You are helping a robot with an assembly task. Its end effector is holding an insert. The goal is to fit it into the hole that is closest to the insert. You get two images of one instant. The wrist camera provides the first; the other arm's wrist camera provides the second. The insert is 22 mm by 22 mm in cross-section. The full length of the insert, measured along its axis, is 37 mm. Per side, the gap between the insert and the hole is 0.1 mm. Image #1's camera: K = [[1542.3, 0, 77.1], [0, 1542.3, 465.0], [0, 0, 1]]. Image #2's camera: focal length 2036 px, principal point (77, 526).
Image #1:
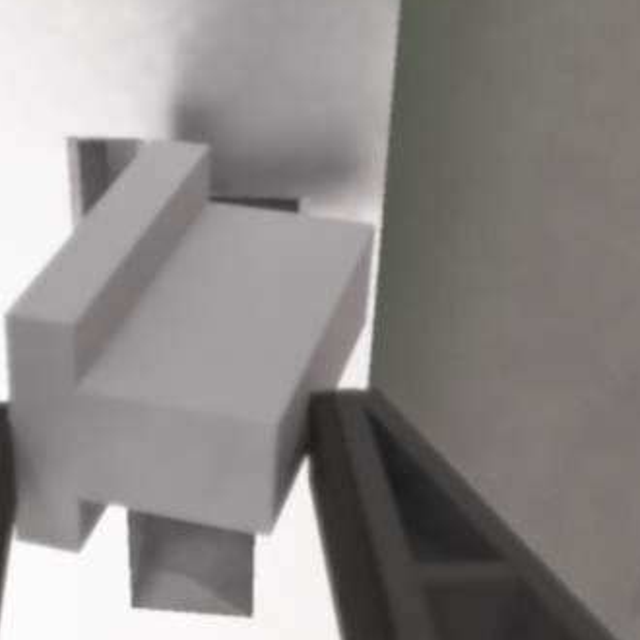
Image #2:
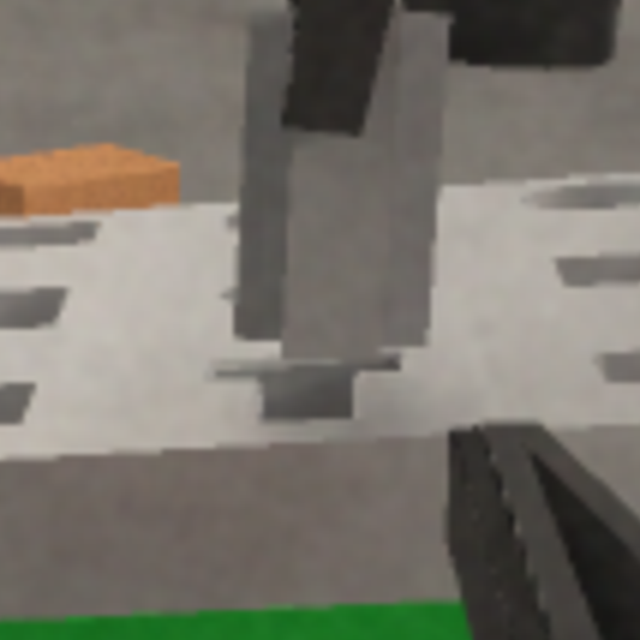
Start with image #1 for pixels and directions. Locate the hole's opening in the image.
(188, 245)

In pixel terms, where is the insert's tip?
(258, 258)

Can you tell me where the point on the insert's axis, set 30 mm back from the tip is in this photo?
(164, 414)

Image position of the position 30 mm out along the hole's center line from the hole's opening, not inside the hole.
(151, 428)

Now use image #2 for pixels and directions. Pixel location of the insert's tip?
(330, 348)

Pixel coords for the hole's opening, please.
(305, 386)

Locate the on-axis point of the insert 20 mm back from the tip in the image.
(340, 166)

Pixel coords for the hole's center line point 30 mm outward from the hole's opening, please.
(289, 128)

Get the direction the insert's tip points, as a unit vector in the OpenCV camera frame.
[-0.03, 0.98, 0.20]

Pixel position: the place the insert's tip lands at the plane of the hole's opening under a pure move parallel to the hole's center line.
(333, 405)

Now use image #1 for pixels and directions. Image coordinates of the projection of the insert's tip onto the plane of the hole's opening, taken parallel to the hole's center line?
(263, 221)

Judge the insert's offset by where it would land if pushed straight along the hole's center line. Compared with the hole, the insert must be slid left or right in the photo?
Left

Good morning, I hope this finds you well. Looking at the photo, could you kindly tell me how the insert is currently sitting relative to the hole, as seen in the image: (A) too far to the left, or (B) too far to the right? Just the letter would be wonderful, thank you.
B

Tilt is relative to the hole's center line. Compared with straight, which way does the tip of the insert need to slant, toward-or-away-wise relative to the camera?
Toward the camera

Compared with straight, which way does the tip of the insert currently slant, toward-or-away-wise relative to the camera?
Away from the camera

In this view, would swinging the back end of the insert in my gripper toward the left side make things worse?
Yes

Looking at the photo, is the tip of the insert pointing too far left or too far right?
It's pointing too far right.

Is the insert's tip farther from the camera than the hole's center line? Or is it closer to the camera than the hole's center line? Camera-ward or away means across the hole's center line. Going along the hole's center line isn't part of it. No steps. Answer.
closer

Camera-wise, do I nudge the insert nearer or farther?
farther

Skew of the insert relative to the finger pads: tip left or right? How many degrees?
right, 19°

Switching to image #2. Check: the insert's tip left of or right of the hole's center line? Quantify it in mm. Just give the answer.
right, 3.0 mm

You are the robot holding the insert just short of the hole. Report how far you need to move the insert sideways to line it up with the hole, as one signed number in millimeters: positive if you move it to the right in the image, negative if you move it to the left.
-3.0 mm
